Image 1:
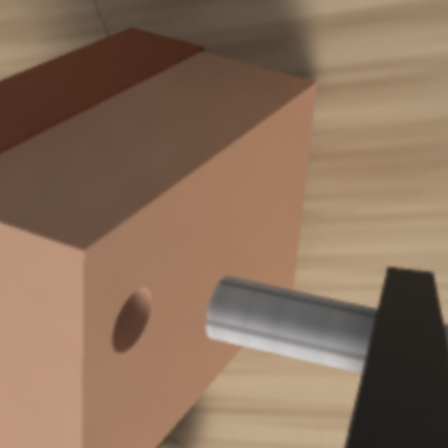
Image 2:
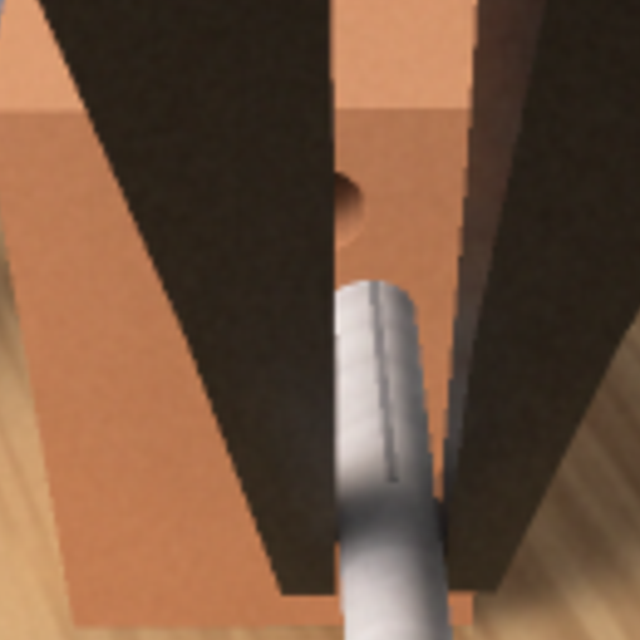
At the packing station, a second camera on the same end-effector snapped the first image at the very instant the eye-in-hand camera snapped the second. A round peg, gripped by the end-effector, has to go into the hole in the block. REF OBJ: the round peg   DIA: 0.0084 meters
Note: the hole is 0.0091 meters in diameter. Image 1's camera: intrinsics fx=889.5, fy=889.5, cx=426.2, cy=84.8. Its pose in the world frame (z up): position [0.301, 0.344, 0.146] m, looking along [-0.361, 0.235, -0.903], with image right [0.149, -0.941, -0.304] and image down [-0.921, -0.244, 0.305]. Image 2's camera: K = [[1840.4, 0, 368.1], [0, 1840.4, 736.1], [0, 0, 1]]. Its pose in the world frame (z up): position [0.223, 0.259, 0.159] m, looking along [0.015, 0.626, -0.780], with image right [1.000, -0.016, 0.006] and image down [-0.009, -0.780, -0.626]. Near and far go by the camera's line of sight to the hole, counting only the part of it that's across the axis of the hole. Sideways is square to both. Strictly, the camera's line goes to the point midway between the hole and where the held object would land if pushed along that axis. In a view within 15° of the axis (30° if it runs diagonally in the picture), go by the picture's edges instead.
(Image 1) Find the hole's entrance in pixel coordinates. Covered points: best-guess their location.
[132, 320]

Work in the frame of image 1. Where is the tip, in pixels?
[219, 306]

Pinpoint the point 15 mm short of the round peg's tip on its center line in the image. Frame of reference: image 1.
[325, 330]

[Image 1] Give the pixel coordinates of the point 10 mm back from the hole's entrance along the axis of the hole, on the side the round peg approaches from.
[196, 343]

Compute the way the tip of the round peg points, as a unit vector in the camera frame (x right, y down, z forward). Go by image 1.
[-0.97, -0.17, 0.17]

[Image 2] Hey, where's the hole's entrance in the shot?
[317, 210]

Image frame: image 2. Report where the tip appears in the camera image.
[368, 316]

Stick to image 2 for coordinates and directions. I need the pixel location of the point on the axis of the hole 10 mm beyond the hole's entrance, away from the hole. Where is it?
[317, 278]

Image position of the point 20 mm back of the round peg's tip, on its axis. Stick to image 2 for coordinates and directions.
[384, 485]

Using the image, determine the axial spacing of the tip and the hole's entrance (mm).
11.4

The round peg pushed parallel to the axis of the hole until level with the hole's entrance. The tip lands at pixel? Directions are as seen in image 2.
[366, 238]

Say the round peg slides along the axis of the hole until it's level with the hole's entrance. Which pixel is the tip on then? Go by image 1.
[146, 281]

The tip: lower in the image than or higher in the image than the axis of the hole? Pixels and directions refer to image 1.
Higher

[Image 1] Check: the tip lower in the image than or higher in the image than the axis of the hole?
Higher

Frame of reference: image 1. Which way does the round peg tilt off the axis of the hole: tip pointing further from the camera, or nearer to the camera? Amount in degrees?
2 degrees nearer

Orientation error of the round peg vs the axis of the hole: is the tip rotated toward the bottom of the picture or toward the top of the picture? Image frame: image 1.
Down

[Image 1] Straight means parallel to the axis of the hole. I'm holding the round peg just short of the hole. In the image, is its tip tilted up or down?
Down
